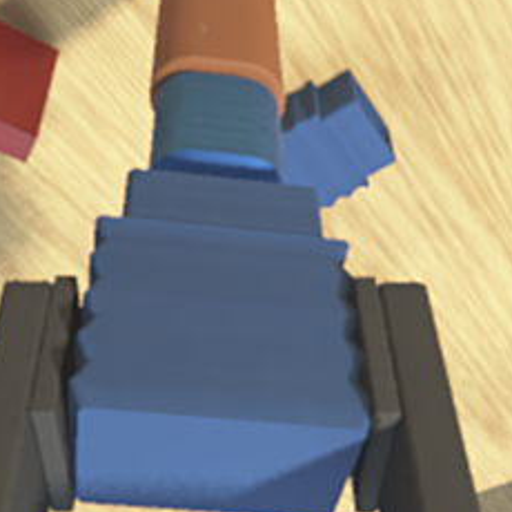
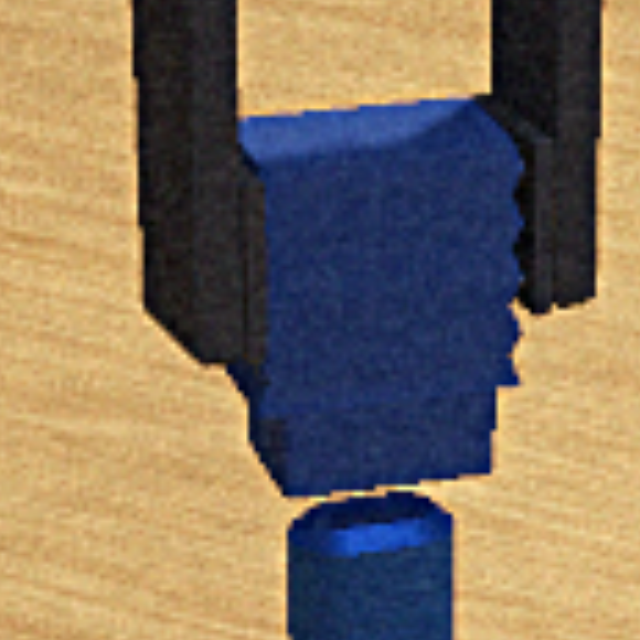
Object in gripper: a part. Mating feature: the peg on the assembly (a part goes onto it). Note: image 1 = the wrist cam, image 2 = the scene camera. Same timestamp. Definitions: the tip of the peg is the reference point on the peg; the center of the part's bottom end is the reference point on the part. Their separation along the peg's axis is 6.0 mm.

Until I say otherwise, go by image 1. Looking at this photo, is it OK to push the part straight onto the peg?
Yes. It's lined up and straight, so slide it straight on.
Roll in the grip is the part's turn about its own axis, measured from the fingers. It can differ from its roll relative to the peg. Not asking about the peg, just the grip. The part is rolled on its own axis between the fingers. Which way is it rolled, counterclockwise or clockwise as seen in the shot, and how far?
Clockwise, 7.0°
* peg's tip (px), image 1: [216, 199]
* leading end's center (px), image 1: [215, 229]
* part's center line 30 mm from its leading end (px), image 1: [215, 419]
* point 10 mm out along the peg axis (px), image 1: [215, 250]
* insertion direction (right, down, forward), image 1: [0.00, -0.72, 0.69]
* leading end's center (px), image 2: [370, 458]
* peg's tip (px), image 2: [370, 509]
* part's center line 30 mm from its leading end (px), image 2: [368, 187]
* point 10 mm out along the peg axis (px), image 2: [370, 423]
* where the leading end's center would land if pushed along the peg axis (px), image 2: [370, 510]
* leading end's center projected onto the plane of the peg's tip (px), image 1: [216, 199]
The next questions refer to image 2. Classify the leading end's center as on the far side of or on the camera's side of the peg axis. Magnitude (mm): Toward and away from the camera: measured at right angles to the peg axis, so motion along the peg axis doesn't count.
0.0 mm
